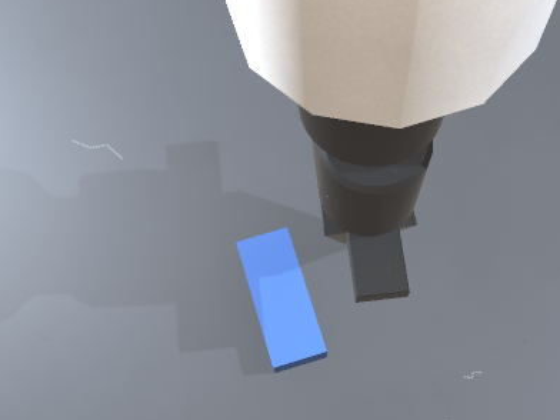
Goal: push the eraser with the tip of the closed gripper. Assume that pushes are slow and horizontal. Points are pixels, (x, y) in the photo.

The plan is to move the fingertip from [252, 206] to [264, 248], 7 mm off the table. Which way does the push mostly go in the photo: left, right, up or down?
down

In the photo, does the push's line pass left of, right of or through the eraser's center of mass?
Through it

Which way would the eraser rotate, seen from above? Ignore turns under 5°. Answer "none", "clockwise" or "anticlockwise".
none
